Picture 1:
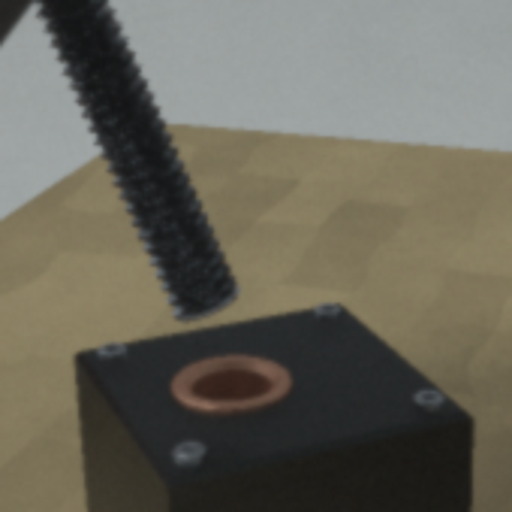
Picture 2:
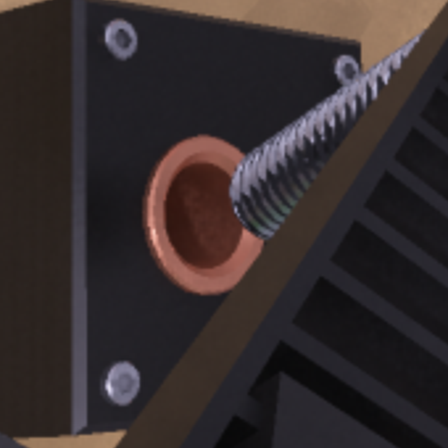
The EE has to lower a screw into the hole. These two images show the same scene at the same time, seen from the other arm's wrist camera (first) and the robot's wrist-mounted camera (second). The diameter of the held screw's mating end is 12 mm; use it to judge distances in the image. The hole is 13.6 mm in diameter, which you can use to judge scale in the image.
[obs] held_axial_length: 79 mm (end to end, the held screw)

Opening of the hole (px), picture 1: [231, 380]
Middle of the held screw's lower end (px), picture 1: [208, 305]
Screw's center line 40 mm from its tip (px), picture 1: [105, 77]
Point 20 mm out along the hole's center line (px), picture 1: [226, 268]
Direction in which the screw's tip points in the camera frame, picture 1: [0.35, 0.87, 0.35]
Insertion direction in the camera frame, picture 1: [-0.01, 0.92, 0.39]
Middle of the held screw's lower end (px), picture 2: [272, 197]
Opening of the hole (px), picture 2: [211, 213]
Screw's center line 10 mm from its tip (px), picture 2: [310, 172]
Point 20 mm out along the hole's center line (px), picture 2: [328, 196]
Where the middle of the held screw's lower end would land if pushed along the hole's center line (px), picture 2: [192, 209]
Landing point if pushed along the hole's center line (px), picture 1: [212, 383]
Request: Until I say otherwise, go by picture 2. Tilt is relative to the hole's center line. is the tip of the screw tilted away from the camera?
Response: yes
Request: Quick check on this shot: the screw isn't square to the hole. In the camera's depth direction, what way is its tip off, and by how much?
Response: Away from the camera, 17°
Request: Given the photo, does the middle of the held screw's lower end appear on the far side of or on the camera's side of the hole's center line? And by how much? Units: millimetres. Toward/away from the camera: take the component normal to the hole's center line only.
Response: Camera's side, 3 mm
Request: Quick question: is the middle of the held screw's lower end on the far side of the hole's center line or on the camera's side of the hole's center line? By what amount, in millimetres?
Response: Camera's side, 3 mm
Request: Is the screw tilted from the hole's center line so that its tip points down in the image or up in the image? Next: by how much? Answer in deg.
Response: Down, 13°
